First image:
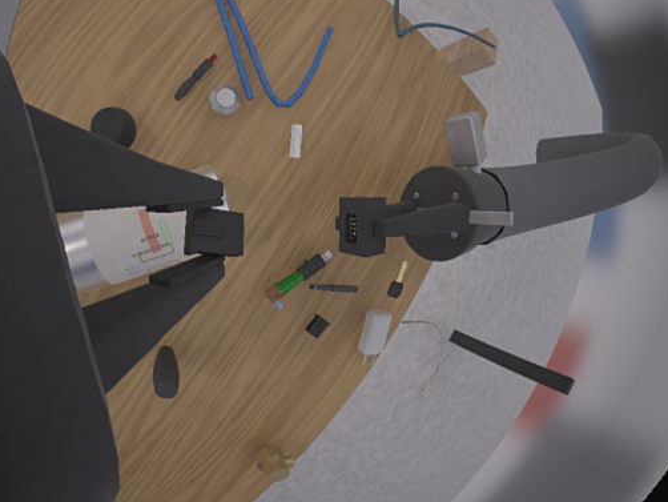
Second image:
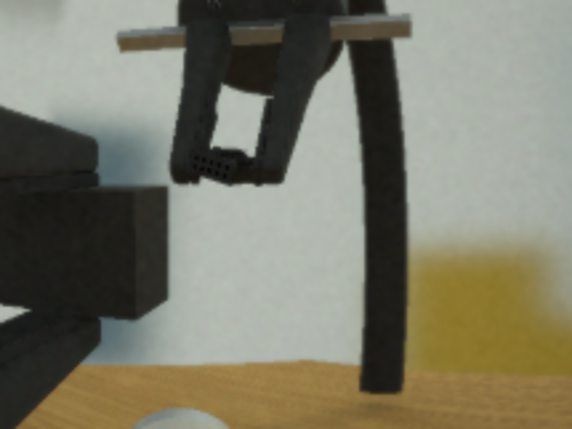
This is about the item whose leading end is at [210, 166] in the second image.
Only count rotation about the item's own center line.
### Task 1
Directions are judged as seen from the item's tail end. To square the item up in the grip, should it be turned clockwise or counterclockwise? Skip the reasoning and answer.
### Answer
clockwise
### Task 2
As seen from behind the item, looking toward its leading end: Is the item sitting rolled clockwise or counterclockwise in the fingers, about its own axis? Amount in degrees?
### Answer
16 degrees counterclockwise
